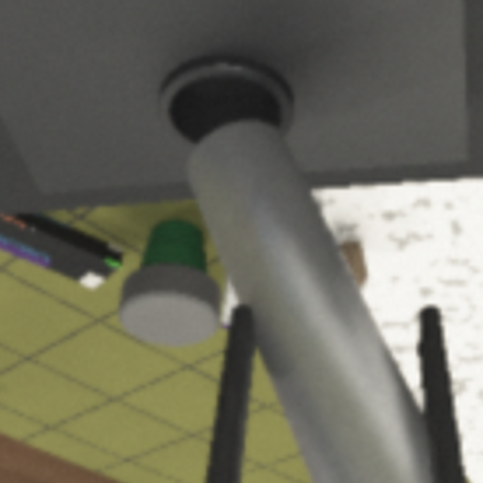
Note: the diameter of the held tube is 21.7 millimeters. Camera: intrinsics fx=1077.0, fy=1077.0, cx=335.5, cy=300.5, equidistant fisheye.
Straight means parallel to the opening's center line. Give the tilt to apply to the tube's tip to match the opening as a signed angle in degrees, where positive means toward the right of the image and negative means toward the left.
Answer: +19.8°

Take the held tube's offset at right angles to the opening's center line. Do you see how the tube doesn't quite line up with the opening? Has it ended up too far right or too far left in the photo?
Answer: It's ended up too far right.

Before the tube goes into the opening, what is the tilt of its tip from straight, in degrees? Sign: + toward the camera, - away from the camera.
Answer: -8.9°

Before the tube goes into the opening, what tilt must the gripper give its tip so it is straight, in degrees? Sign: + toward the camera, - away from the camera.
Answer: +8.9°

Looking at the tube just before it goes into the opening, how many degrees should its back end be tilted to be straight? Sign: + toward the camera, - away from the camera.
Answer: -8.9°

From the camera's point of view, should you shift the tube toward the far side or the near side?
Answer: The near side

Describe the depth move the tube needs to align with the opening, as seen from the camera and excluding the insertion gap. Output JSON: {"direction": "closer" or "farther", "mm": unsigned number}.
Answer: {"direction": "closer", "mm": 4.5}
